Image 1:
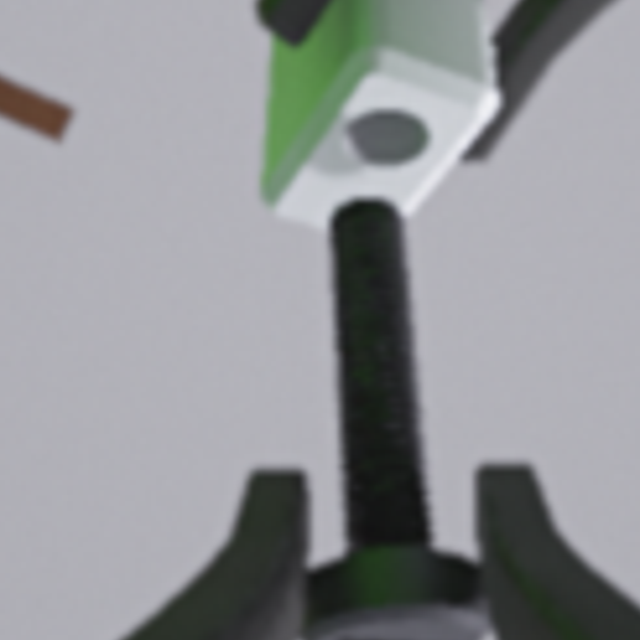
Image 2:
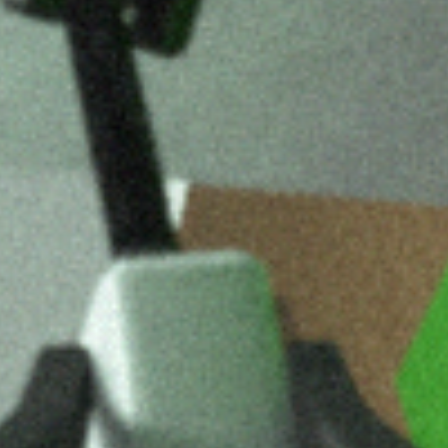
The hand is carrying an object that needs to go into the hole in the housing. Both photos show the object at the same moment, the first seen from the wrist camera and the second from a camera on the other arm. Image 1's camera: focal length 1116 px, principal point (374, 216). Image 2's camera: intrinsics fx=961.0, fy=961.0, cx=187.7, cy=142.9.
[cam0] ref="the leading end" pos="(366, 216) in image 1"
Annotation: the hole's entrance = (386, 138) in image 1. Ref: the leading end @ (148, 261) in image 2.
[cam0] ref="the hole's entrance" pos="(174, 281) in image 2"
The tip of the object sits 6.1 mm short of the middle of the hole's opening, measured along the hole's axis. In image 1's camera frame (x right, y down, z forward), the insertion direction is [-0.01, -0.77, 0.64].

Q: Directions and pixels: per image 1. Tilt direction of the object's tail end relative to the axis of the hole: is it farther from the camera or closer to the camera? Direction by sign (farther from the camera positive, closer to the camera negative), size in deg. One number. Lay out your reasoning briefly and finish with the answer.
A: If it were straight, the object would be seen about 51° from end-on
It's seen about 54° from end-on
Its tail end leans 54 - 51 = 3° farther from the camera, so its leading end points closer to the camera
=> 3

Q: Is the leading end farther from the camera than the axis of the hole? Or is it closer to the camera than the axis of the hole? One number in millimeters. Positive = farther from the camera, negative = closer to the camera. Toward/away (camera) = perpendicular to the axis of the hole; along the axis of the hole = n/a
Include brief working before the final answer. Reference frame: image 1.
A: Image 1: leading end at (366, 216), hole at (386, 138)
Image 2: leading end at (148, 261), hole at (174, 281)
Let g be the gap along the axis, d the offset away from image 1's camera, and s the offset to the right in image 1
s ≈ -2.8 mm
In image 1 it looks 9.9 mm out along the axis: 0.73 g + 0.69 d + 0.01 s = 9.9
In image 2 it looks 3.3 mm out along the axis: 0.95 g - 0.24 d + 0.21 s = 3.3
Solving: g = 6.1 mm, d = 7.9 mm
=> 7.9

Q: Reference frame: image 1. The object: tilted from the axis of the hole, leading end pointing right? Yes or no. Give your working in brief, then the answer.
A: Leading end at (366, 216)
50 mm back along its center line: (394, 612)
If it were straight, that would be at (370, 604)
The difference has a component of 23.1 px right
At about 10.04 px/mm, that's 23.1 / 10.04 = 2.3 mm
Its tail end leans asin(2.3 / 50) = 3° that way, so its leading end points left
=> no

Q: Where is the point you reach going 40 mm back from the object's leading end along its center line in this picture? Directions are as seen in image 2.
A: (95, 24)

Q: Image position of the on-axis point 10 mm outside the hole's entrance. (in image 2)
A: (163, 209)

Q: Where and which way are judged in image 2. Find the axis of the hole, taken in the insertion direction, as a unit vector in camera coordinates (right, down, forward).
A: [0.16, 0.88, -0.45]

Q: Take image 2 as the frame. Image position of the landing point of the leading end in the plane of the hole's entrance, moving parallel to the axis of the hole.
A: (154, 304)

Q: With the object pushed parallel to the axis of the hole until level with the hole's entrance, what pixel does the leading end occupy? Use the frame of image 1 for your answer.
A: (365, 180)

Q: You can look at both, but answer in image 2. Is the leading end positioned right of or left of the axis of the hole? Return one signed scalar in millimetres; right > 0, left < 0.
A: -3.0

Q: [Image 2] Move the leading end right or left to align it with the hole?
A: right
